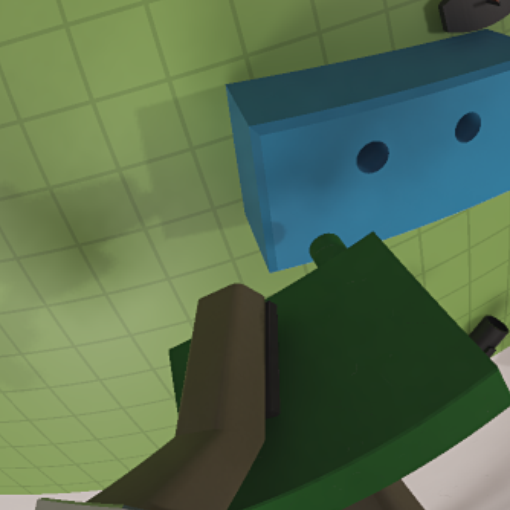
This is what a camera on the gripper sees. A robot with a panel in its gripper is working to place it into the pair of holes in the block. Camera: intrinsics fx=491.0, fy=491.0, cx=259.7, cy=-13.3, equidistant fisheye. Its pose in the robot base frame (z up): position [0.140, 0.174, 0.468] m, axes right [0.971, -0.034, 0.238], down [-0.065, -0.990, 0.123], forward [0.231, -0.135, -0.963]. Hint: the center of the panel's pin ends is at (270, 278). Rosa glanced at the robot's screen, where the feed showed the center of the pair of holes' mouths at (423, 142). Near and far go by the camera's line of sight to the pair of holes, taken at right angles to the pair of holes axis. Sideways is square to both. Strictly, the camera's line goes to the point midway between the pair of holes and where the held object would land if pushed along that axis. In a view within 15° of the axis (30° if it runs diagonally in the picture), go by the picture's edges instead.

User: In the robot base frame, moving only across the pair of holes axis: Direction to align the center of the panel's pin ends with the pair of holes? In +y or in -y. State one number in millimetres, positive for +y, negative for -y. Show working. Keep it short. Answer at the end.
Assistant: Move right ≈ 47.7 mm, along [0.85, 0.53, 0.00]
Move away from the camera ≈ 4.0 mm, along [0.53, -0.85, 0.00]
y: 47.7 × 0.53 + 4.0 × -0.85 = 21.9 mm
=> 21.9
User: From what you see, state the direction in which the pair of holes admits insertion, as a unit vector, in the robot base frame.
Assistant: [0.00, 0.00, -1.00]
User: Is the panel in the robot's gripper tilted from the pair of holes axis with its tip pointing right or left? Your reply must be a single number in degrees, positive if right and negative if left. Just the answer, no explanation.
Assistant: -1
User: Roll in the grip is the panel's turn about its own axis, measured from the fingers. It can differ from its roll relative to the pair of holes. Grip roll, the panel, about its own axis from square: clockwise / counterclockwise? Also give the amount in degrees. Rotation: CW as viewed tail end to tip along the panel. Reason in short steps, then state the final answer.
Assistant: Across its tip, its midline runs from (203, 315) to (338, 236)
Square in the fingers, that would run from (216, 325) to (327, 225)
So it's rolled about 15° clockwise
=> Clockwise, 15°
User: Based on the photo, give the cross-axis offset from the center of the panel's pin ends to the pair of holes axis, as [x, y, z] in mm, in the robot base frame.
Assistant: [42.5, 22.0, 0.0]
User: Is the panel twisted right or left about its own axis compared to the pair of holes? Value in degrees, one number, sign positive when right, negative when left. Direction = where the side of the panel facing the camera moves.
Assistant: -23
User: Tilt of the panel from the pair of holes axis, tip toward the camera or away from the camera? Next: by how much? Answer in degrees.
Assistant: Away, 2°
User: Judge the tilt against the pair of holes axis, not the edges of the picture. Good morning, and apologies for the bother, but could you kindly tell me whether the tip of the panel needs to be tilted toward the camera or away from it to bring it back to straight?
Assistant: Toward
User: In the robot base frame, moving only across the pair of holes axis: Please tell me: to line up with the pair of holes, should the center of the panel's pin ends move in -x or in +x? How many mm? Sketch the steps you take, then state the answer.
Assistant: Move right ≈ 47.7 mm, along [0.85, 0.53, 0.00]
Move away from the camera ≈ 4.0 mm, along [0.53, -0.85, 0.00]
x: 47.7 × 0.85 + 4.0 × 0.53 = 42.7 mm
=> +x, 42.7 mm
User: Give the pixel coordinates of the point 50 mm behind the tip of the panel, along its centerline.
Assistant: (357, 457)
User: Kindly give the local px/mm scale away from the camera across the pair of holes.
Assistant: 3.0
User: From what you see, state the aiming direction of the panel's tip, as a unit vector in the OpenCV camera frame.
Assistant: [-0.24, -0.08, 0.97]
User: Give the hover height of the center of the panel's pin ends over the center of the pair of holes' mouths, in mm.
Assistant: 11.0 mm
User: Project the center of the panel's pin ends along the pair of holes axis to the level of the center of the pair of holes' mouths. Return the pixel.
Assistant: (259, 250)
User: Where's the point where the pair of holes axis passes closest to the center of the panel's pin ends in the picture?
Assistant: (447, 160)
